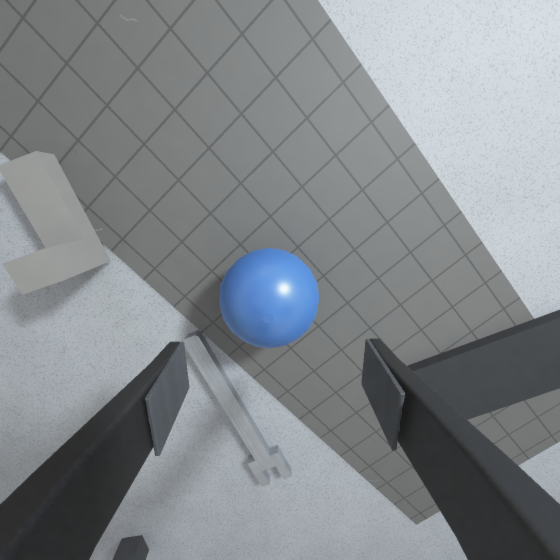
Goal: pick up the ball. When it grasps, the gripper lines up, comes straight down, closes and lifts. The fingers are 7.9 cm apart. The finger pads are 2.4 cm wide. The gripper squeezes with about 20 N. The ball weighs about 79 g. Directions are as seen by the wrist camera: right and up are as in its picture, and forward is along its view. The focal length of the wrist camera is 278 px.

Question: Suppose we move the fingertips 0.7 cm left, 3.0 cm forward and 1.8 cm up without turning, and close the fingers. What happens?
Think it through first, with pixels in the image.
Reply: Open fingertips: [191, 316] and [334, 314]
Their height above the table: 5.8 cm
Way in: clear.
The fingers overlap it by 0.6 cm from their tips.
They meet a corner or a slope.
That's too steep for friction to hold.
Answer: It slips out of the fingers as they lift.

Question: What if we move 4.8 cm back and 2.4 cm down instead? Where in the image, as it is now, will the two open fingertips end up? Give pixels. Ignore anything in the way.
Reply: [128, 504] and [414, 496]

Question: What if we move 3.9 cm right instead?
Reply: [273, 364] and [448, 361]

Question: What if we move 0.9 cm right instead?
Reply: [206, 364] and [382, 361]

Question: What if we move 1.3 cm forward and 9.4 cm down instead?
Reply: [196, 546] and [355, 541]

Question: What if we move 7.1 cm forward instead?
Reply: [221, 333] and [332, 332]

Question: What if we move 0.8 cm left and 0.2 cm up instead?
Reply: [169, 359] and [345, 356]

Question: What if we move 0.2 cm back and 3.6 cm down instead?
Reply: [185, 447] and [364, 443]

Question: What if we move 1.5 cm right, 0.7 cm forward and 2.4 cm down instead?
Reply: [224, 410] and [390, 406]
